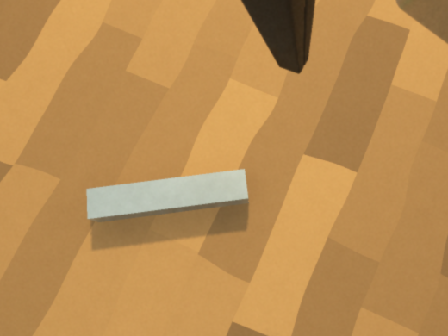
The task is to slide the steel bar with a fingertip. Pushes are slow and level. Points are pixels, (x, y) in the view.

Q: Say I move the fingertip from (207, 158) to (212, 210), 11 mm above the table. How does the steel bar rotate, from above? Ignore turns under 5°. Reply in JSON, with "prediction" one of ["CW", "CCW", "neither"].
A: {"prediction": "CW"}
